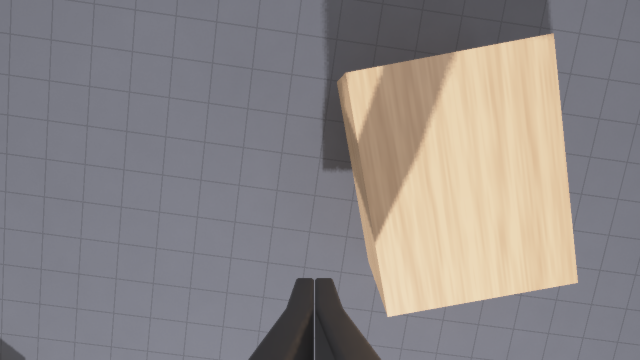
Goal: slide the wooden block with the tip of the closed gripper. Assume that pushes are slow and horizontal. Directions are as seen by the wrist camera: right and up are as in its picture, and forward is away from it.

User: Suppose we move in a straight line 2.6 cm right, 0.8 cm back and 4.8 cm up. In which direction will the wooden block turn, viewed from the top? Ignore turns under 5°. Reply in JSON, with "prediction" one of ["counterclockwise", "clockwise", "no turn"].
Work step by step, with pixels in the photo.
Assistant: The push goes from [314, 310] to [399, 159].
In the photo, it goes mostly up.
The center of mass is at [442, 170]. Projected to the push's height, it's at [462, 179].
The push's line passes left of the center of mass.
Pushing up, left of the center of mass, turns it clockwise.
Answer: {"prediction": "clockwise"}

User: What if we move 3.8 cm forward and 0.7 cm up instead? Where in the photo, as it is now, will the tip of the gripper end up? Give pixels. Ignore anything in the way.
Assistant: [315, 266]
